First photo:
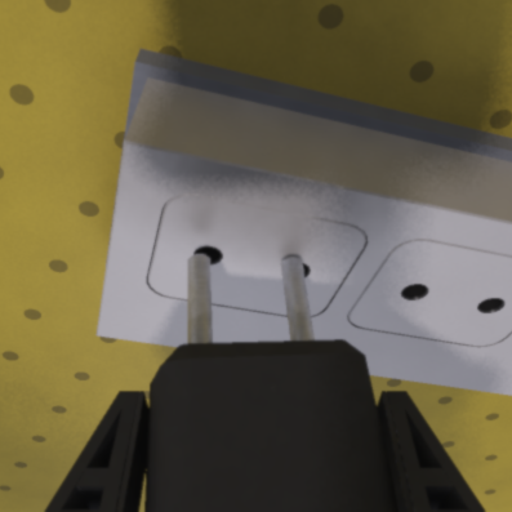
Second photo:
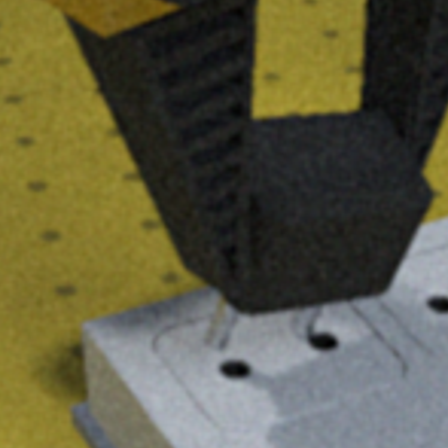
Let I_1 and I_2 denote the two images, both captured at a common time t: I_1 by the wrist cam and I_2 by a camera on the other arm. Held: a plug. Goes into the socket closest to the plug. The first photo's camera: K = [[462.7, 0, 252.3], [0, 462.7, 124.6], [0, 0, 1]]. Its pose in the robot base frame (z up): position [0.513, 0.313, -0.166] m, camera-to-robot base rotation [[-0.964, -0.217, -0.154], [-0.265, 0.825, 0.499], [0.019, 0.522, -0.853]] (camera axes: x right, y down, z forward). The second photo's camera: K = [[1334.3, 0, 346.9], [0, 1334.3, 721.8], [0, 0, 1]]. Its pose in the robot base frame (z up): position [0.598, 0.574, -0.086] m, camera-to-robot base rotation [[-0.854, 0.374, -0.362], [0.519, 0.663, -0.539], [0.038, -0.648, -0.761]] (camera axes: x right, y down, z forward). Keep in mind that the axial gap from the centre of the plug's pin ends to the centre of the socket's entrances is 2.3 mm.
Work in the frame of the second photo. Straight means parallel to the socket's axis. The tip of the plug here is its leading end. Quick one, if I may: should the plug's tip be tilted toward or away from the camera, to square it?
Toward
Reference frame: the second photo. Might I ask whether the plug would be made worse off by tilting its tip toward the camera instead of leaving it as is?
No
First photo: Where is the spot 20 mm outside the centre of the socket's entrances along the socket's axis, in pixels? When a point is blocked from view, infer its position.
x=252, y=359
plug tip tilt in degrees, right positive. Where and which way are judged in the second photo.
-15
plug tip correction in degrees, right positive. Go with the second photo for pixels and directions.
15
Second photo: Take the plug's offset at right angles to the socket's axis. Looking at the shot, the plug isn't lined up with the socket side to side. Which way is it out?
Left
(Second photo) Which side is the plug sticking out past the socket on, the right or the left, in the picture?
left
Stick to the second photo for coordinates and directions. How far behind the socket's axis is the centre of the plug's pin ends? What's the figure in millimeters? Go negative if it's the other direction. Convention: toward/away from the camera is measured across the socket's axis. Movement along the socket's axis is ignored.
2
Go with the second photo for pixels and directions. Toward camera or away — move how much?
2 mm toward the camera.
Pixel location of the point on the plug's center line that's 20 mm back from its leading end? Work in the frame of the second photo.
x=290, y=258
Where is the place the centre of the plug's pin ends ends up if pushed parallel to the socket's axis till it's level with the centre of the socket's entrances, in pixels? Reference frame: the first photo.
x=246, y=249
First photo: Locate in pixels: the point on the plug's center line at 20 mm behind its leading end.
x=255, y=370
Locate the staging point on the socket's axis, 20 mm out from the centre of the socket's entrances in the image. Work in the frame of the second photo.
x=284, y=263
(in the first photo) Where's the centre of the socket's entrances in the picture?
x=252, y=263
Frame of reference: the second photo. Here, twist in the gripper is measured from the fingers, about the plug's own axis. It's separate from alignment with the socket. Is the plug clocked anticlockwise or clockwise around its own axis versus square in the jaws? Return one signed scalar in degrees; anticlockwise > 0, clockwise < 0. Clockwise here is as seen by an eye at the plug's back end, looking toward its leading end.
-16
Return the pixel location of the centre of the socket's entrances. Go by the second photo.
x=280, y=355
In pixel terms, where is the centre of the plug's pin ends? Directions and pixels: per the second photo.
x=258, y=336
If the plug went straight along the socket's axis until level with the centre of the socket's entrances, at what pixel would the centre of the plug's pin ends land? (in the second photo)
x=258, y=346
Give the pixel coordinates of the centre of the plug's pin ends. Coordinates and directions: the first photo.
x=246, y=258
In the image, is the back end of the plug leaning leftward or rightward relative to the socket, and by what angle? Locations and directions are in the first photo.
Rightward, 5°
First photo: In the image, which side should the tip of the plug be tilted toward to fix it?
Right
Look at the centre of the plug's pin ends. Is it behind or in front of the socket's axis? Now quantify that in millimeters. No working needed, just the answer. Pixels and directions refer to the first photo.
5 mm in front
